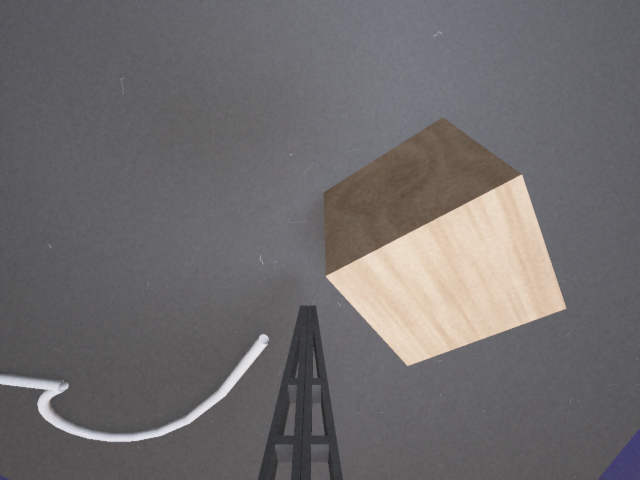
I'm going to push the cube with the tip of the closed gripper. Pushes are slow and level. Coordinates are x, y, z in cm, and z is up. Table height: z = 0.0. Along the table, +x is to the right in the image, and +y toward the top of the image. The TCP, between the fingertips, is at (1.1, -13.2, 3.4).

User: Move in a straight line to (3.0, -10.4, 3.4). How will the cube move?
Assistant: It slides, and turns clockwise by about 15° (seen from above).

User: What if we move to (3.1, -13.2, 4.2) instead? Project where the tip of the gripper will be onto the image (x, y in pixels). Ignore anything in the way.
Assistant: (361, 331)

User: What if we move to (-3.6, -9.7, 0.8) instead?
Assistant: (185, 200)

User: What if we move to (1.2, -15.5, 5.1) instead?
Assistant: (310, 388)

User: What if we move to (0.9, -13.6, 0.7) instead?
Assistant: (305, 273)

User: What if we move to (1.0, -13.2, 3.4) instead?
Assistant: (303, 314)

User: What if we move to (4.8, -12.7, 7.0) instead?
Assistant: (434, 400)
